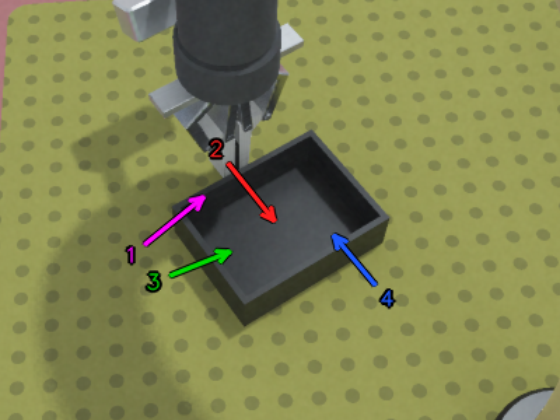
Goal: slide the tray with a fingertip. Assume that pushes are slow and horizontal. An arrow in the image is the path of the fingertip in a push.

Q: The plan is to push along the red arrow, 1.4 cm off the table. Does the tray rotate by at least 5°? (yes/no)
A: no

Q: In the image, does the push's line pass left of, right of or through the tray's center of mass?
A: Through it

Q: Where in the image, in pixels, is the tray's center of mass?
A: (278, 228)

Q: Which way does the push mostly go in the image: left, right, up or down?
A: down

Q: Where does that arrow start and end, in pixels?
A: From (228, 164) to (273, 220)
